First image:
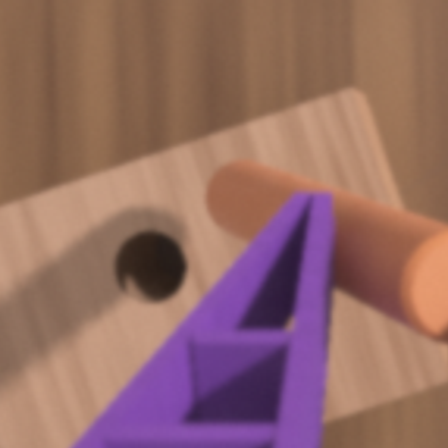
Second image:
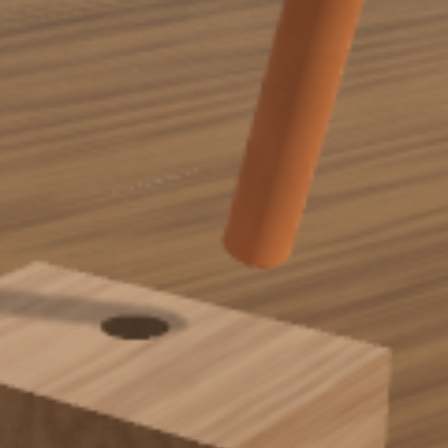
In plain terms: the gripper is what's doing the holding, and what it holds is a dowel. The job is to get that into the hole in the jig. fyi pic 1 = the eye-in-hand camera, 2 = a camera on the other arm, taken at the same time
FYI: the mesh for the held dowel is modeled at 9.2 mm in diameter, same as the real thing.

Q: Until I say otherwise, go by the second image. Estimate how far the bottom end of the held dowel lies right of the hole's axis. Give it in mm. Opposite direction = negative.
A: 16

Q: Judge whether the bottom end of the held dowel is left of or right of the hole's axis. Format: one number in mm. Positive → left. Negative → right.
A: -16

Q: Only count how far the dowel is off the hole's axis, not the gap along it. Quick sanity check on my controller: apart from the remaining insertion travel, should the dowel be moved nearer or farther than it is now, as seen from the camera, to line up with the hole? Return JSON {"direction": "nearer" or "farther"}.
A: {"direction": "farther"}

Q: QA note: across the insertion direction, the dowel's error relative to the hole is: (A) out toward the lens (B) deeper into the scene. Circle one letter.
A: A

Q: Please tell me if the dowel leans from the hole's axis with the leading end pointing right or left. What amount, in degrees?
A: 10° left

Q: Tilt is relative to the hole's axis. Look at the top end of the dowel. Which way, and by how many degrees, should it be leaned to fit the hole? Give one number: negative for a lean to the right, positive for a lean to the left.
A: +10°

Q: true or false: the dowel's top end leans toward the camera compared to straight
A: true

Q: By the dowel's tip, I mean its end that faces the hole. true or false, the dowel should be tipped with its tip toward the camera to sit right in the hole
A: true
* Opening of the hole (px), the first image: (150, 267)
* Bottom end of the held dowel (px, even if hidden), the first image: (241, 196)
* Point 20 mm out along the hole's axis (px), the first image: (119, 281)
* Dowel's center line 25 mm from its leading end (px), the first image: (299, 221)
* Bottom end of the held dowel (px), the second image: (255, 249)
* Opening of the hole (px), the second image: (134, 327)
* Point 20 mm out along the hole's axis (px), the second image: (136, 187)
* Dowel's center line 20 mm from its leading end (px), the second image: (289, 125)
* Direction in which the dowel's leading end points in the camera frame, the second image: [-0.15, 0.73, 0.67]
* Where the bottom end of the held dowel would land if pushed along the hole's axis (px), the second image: (252, 341)
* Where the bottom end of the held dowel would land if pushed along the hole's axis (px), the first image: (254, 192)

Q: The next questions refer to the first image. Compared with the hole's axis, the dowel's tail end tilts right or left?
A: Right

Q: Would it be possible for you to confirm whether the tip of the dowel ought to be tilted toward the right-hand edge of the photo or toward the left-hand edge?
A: It ought to be tilted toward the right-hand edge.
